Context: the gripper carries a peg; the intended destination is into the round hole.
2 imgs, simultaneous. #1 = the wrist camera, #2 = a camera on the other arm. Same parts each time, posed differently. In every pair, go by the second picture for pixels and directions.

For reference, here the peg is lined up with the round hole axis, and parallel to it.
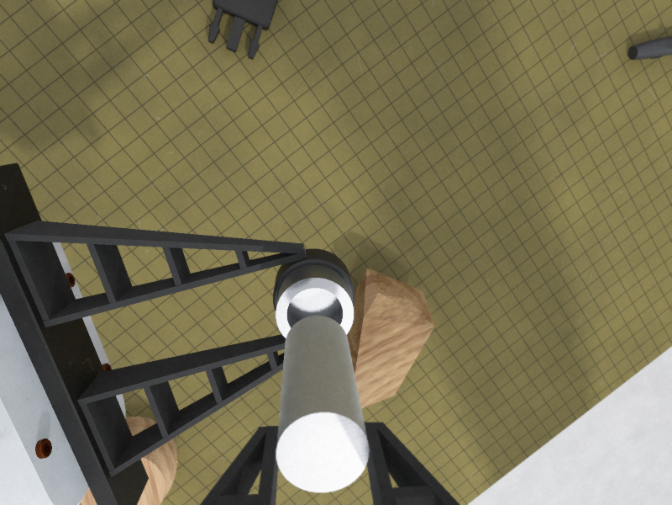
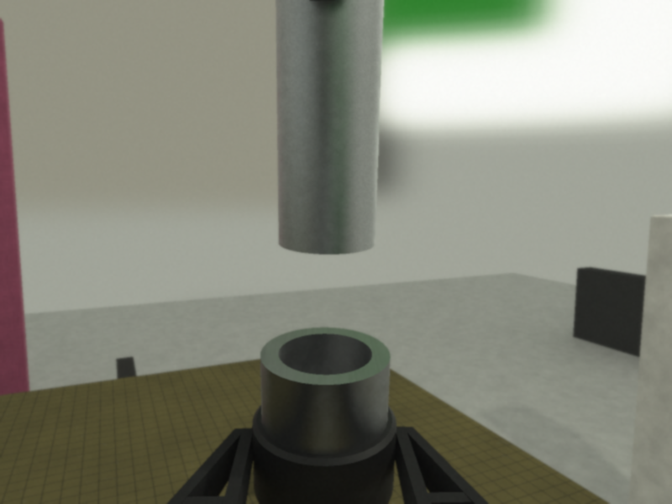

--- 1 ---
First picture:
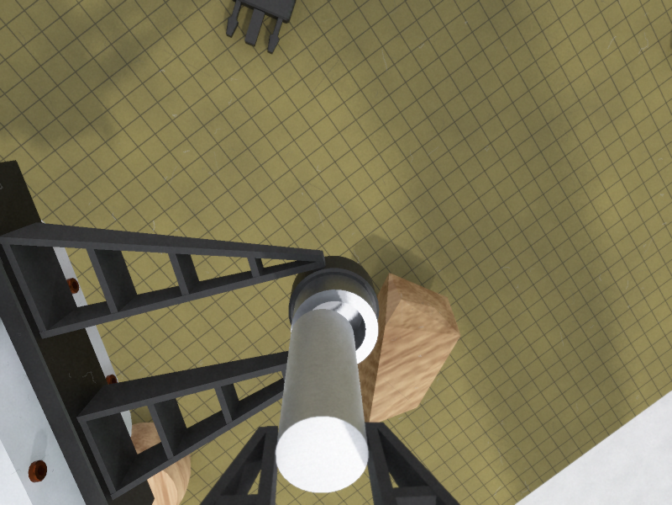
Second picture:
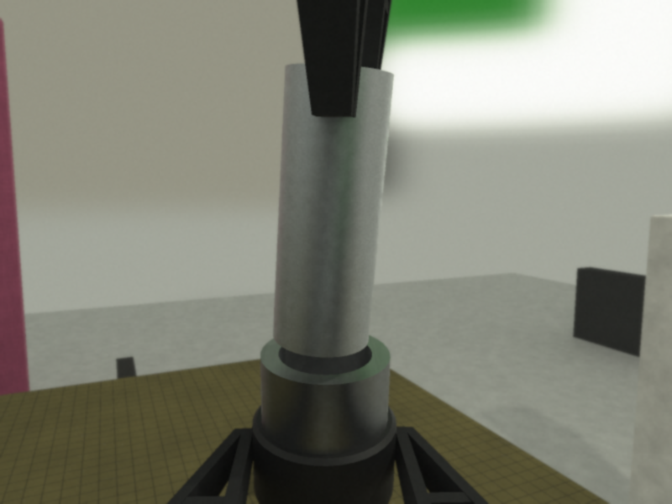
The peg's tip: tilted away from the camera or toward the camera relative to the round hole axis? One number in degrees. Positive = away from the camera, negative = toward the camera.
1
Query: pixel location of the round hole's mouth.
(325, 352)

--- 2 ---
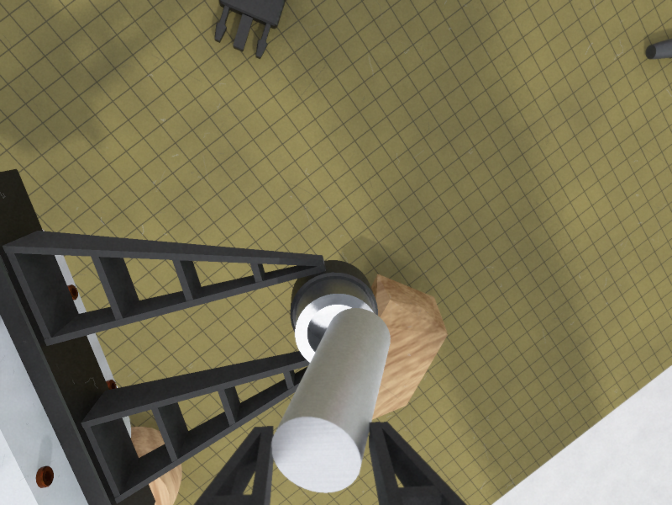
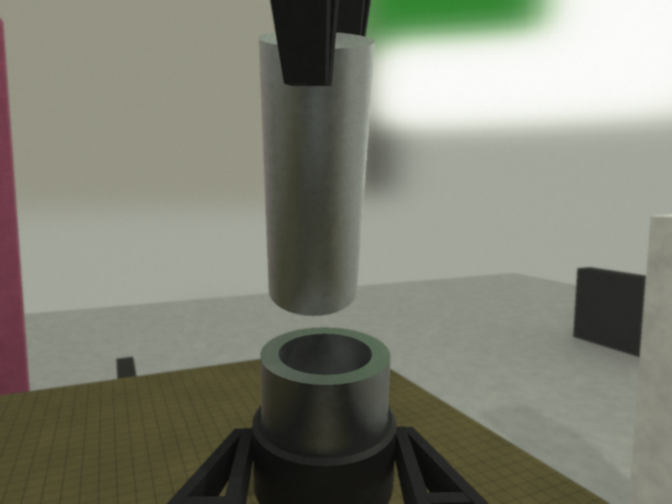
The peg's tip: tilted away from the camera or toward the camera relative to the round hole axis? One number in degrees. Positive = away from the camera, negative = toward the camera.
17
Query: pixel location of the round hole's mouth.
(325, 352)

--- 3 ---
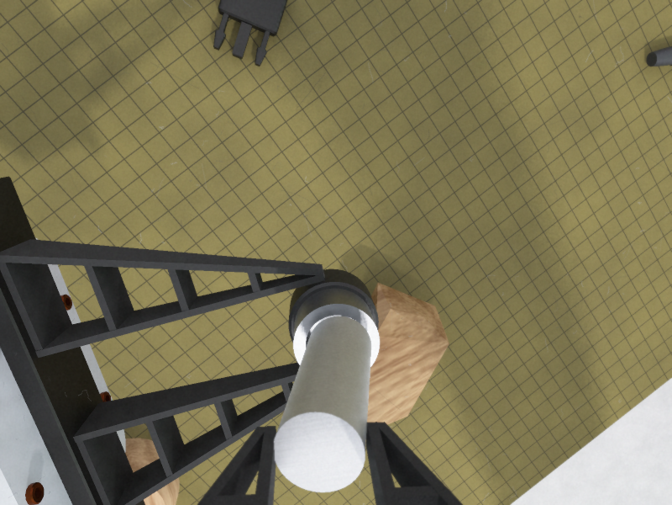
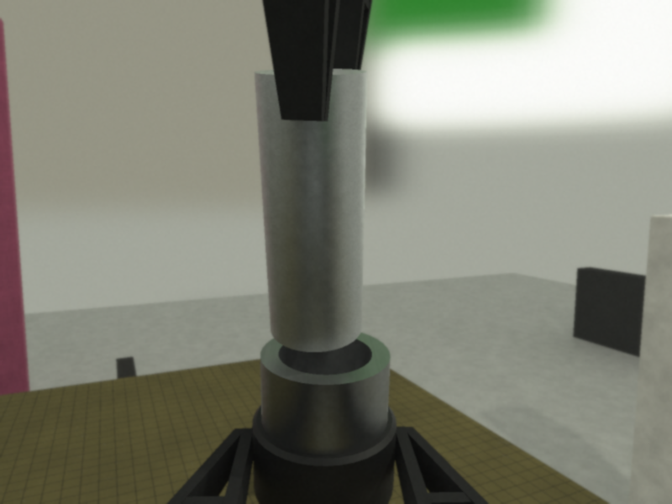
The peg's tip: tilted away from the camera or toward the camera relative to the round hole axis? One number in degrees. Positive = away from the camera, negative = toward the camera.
9
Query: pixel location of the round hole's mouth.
(325, 352)
